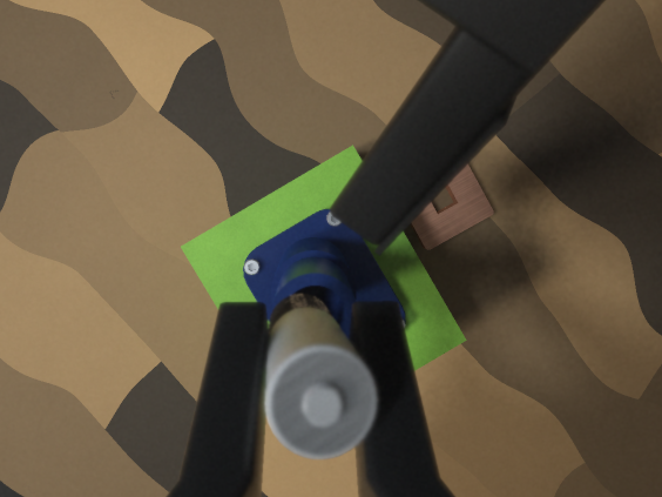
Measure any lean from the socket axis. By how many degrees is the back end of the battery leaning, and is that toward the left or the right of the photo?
4°, toward the right.

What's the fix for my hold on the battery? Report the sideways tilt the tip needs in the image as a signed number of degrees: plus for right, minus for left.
4°

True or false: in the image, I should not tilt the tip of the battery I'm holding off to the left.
True

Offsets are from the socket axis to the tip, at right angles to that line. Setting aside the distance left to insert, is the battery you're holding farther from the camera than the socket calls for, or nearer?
Nearer

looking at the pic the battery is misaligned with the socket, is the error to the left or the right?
to the left

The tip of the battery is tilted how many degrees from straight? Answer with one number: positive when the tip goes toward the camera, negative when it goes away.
-5°
